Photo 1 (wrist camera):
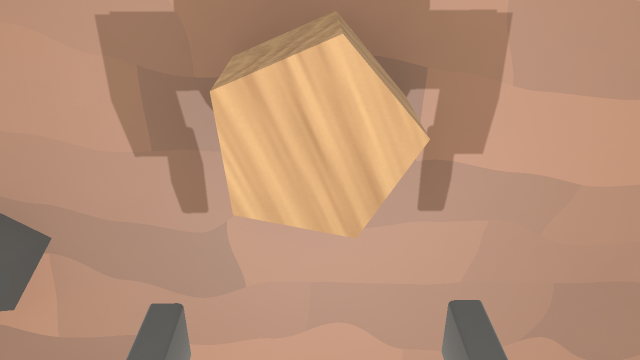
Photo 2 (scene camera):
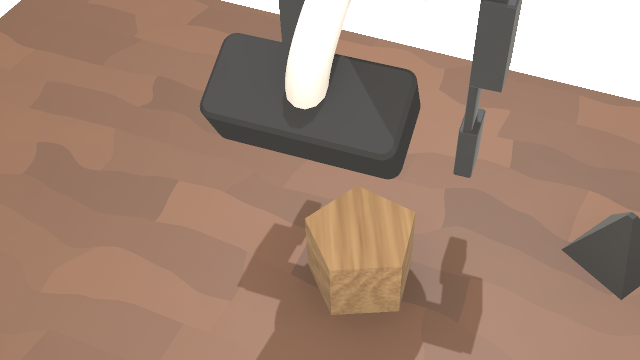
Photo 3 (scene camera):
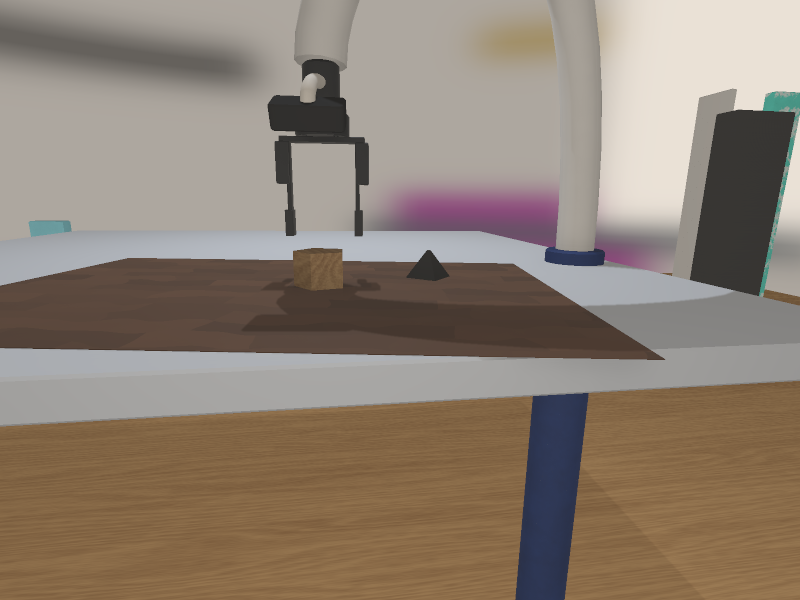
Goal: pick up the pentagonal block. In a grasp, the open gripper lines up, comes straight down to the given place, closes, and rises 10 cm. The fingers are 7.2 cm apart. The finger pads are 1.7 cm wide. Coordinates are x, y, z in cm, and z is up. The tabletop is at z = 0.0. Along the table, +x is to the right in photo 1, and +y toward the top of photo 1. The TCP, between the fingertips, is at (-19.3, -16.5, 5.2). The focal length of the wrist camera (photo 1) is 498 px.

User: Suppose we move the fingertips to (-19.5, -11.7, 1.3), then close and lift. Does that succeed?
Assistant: Yes

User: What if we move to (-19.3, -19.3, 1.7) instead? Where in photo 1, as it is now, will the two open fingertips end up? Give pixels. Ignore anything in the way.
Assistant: (218, 319) and (413, 317)

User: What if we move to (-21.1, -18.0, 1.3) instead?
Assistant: (167, 286) and (366, 284)

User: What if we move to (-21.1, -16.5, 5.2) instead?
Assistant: (123, 330) and (381, 328)

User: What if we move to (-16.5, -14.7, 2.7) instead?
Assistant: (289, 228) and (521, 225)
